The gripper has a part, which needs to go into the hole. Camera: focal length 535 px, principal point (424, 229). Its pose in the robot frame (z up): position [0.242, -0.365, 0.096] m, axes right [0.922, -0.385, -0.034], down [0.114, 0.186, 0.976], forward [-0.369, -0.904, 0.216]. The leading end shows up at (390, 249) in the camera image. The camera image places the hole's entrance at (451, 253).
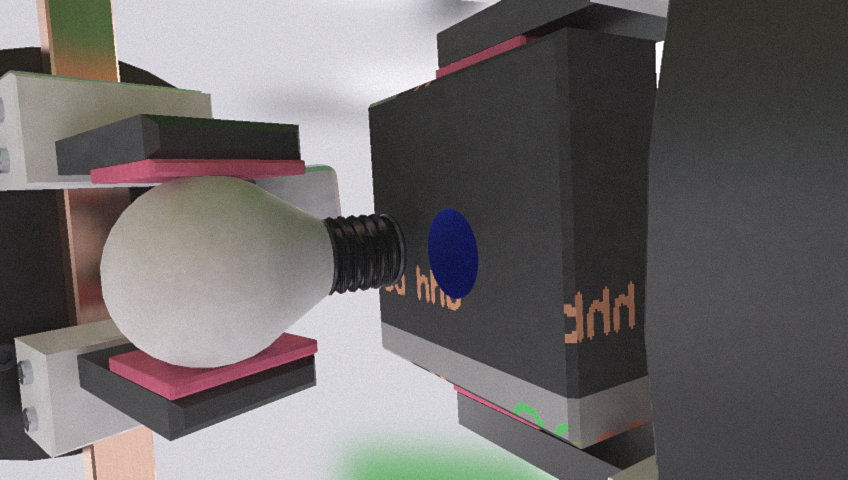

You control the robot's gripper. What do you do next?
Shift the part 1.8 mm toward the bottom of the picture and 10.4 mm nearer to the camera. Then push it straight in.

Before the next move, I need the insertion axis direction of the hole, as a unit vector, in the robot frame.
[0.60, -0.80, 0.00]

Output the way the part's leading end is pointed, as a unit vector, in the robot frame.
[0.59, -0.81, 0.00]

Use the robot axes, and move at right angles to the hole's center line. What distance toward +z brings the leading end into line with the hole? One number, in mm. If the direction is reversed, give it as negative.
-1.3
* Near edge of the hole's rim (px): (477, 251)
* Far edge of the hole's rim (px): (428, 256)
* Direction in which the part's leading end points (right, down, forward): [0.85, -0.08, 0.51]
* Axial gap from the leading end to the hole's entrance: 4.8 mm
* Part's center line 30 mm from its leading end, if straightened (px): (187, 272)
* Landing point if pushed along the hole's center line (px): (415, 246)
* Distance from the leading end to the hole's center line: 10.6 mm
